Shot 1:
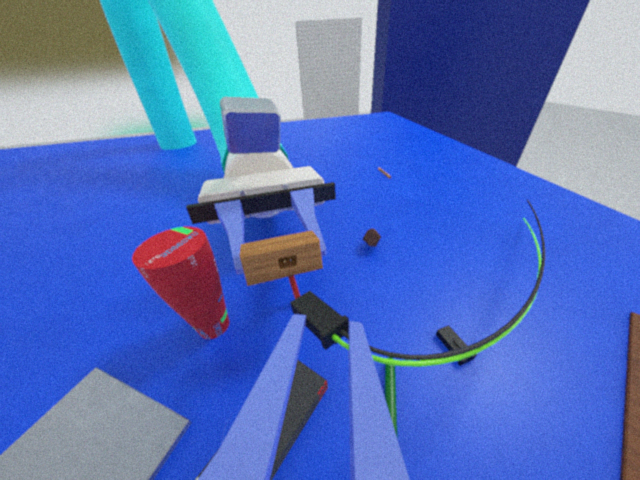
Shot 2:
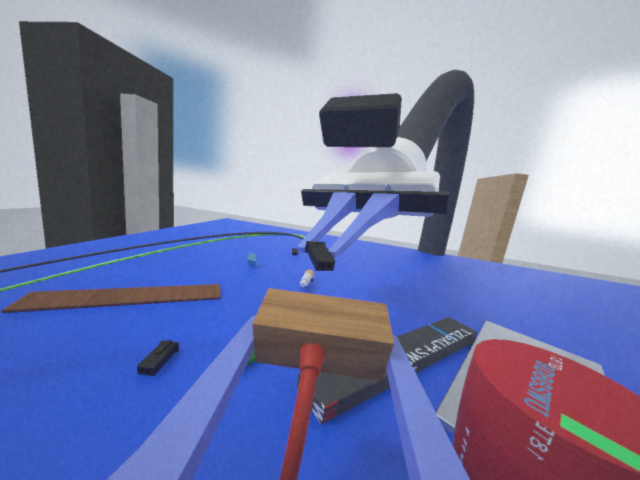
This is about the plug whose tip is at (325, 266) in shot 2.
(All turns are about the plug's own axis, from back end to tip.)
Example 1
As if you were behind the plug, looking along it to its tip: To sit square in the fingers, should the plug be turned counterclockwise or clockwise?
Clockwise

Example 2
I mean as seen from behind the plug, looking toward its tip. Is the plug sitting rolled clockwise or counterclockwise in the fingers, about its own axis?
Counterclockwise
